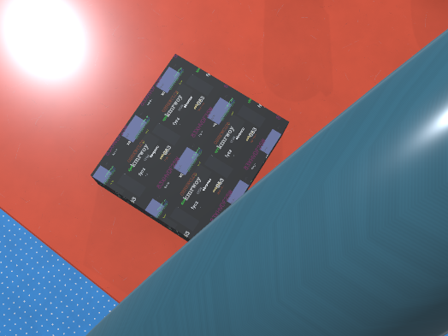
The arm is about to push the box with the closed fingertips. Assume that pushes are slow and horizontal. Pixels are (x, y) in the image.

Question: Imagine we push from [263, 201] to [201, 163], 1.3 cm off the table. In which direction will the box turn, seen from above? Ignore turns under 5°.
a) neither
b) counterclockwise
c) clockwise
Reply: a

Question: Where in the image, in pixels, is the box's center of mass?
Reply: [191, 154]

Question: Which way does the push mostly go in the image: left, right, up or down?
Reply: left
